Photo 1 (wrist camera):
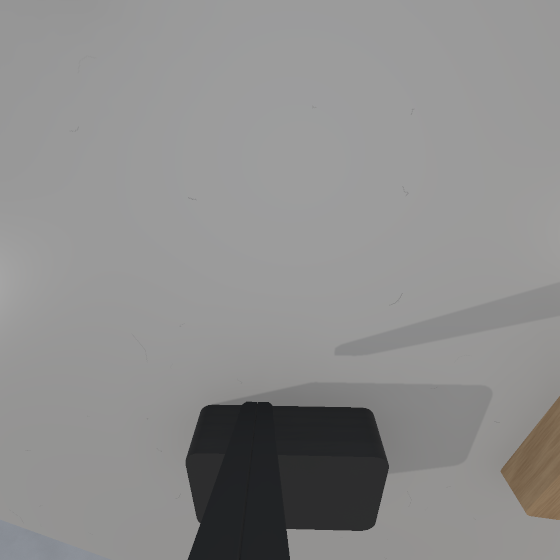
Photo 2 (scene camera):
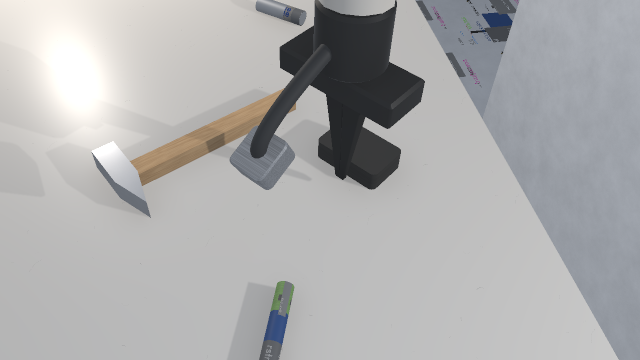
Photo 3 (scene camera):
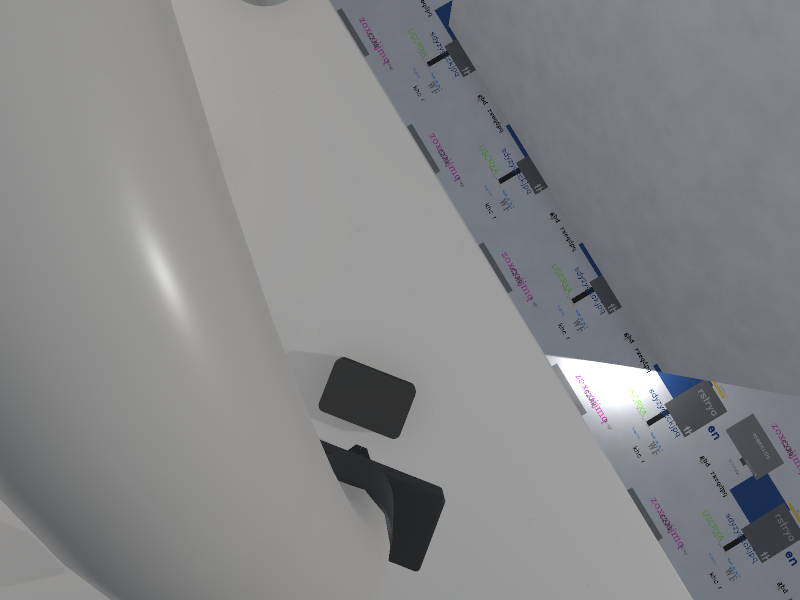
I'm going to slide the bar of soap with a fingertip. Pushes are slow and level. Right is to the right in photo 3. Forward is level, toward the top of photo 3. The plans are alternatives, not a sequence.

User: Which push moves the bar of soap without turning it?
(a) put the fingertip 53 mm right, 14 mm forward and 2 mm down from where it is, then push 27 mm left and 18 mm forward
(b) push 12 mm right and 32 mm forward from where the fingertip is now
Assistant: (a)
